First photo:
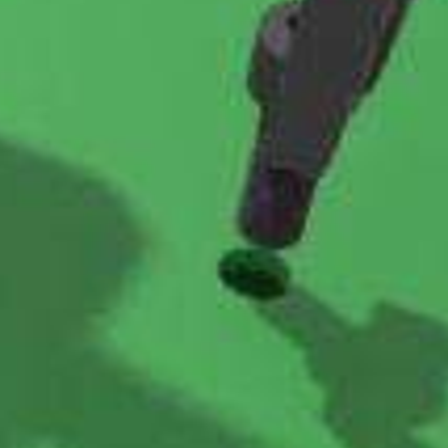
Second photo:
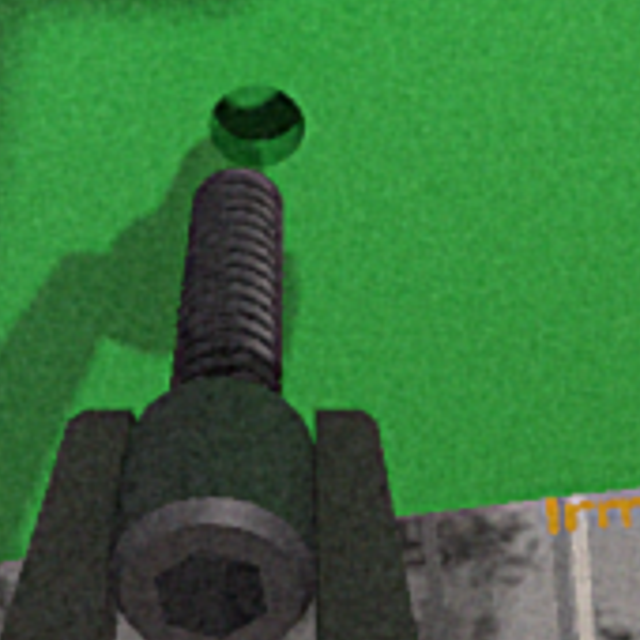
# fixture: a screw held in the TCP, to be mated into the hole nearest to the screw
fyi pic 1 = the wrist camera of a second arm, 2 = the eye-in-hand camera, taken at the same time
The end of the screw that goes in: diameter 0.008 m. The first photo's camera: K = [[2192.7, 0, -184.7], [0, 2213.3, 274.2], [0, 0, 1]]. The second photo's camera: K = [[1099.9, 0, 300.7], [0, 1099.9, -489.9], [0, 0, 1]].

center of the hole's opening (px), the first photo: (255, 273)
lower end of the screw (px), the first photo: (268, 229)
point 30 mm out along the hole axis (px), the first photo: (307, 64)
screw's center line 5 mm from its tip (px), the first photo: (277, 195)
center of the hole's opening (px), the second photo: (256, 126)
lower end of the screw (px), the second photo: (238, 204)
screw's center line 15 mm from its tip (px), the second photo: (225, 380)
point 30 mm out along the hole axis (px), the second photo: (238, 483)
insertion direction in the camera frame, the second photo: [0.00, -0.21, 0.98]
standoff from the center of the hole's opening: 8.0 mm
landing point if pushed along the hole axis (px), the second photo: (243, 131)
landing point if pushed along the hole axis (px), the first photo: (255, 281)
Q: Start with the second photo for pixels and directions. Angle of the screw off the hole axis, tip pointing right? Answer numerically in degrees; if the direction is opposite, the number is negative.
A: 0.1
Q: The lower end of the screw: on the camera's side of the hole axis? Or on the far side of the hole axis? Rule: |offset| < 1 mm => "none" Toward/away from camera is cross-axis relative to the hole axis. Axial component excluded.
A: none
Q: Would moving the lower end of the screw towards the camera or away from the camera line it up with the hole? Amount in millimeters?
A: 0.5 mm towards
